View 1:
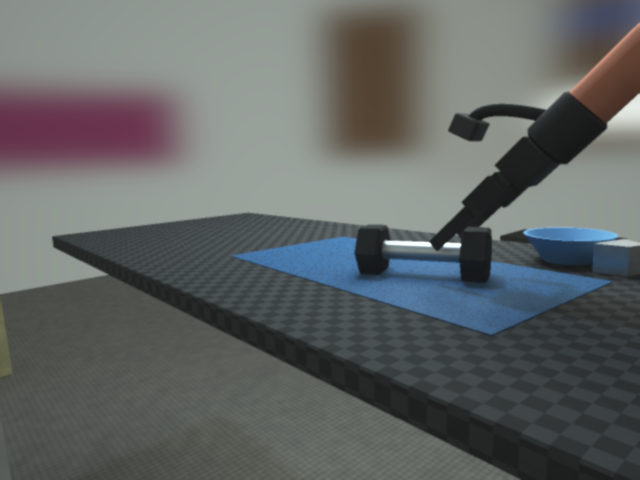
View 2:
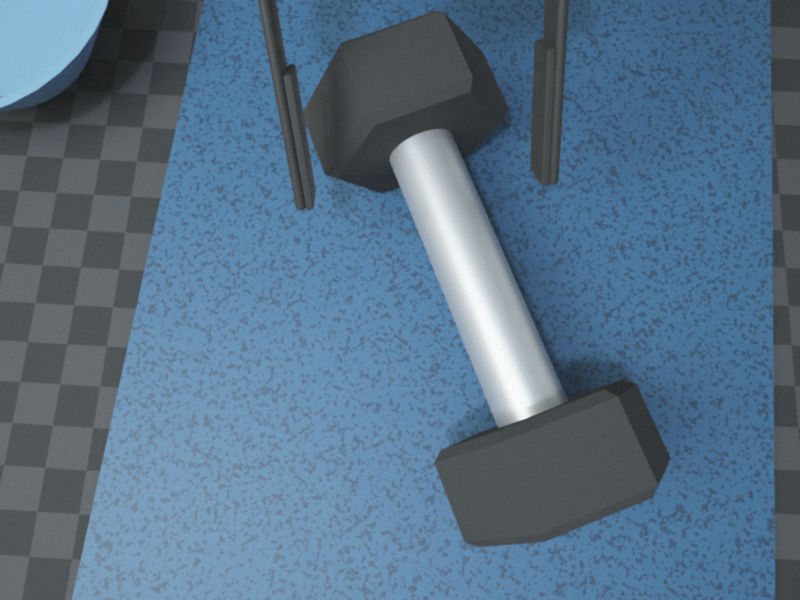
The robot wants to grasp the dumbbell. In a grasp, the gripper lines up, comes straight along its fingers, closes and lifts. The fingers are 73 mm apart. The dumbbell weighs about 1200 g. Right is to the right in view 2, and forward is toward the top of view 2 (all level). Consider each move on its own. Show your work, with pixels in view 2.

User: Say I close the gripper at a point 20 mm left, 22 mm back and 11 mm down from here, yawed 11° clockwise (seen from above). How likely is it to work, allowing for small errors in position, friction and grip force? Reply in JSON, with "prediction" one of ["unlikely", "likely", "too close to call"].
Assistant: Open fingertips: (260, 252) and (474, 270)
Their height above the table: 33 mm
Way in: a finger hits the dumbbell at (480, 217).
Answer: {"prediction": "unlikely"}

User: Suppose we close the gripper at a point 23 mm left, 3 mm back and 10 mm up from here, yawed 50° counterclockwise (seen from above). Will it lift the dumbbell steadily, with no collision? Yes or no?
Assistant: Open fingertips: (284, 280) and (418, 98)
Their height above the table: 55 mm
Way in: a finger hits the dumbbell at (375, 59).
Answer: No
